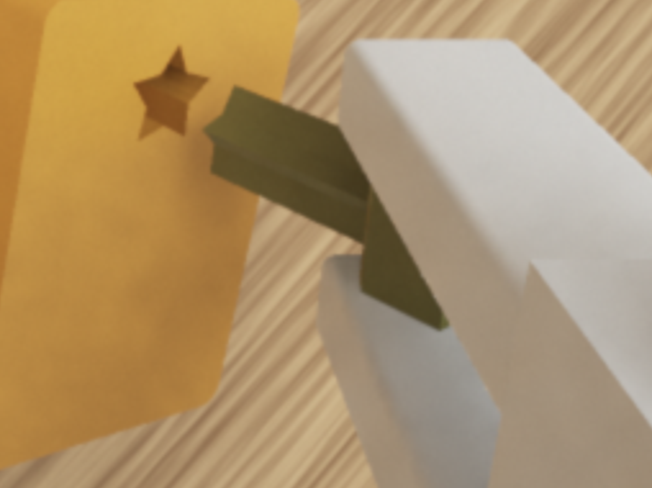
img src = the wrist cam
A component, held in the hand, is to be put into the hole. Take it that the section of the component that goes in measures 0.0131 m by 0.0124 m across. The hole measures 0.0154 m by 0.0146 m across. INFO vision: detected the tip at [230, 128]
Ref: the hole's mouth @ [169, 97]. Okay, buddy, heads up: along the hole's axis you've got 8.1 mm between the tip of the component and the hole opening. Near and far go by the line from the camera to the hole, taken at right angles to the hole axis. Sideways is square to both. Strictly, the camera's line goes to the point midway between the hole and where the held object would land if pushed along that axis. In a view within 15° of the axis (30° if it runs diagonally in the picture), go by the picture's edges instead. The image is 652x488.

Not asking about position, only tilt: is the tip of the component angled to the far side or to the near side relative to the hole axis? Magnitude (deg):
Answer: Near side, 6°
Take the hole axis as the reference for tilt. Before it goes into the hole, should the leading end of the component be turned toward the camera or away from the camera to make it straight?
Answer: away
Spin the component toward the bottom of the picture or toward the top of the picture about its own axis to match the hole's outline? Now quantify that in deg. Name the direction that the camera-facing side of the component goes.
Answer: Up, 12°
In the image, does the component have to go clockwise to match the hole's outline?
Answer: Yes.
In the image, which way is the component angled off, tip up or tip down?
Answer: Tip down
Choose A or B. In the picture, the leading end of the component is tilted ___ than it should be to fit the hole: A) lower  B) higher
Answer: A
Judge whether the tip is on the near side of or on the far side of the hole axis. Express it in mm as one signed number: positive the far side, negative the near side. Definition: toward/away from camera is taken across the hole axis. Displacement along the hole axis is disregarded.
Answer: 5
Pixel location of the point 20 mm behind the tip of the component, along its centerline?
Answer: [352, 181]
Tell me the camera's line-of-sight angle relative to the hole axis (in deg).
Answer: 48°
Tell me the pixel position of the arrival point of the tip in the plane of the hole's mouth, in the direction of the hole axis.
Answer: [191, 109]
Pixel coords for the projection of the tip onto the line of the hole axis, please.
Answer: [209, 116]
